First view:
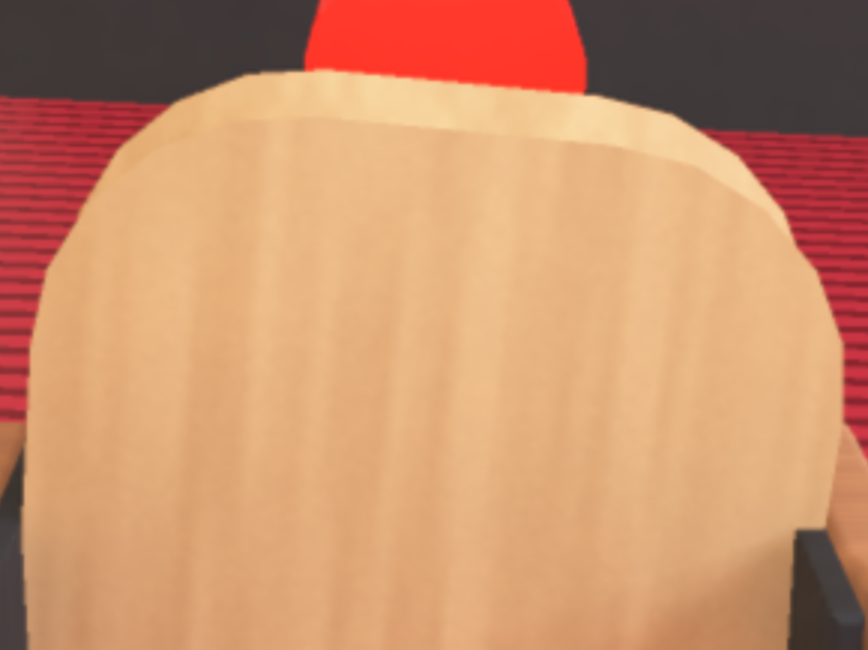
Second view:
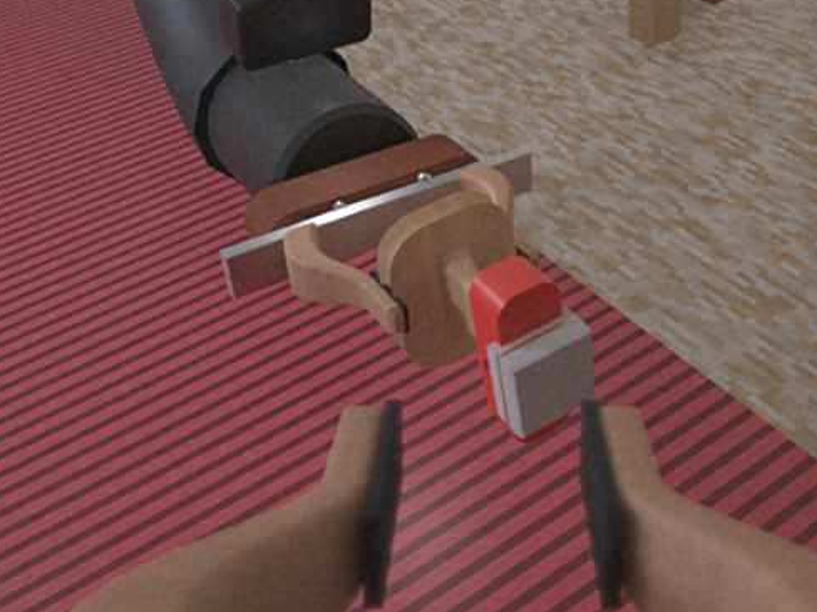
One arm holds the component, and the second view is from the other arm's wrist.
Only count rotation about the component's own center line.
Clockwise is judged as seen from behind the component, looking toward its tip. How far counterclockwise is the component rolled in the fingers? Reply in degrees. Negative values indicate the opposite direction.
-5
